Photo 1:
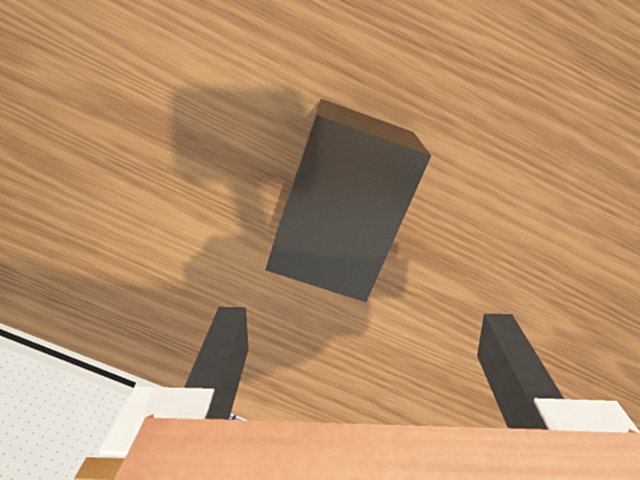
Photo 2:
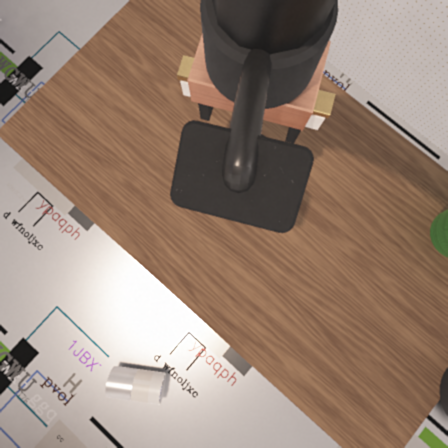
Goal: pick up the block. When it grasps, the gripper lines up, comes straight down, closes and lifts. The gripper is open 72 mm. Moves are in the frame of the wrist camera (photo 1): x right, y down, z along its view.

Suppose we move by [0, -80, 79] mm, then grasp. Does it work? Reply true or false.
true

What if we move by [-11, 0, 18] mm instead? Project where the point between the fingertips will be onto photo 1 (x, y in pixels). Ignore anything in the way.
[325, 321]

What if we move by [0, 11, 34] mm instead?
[355, 344]
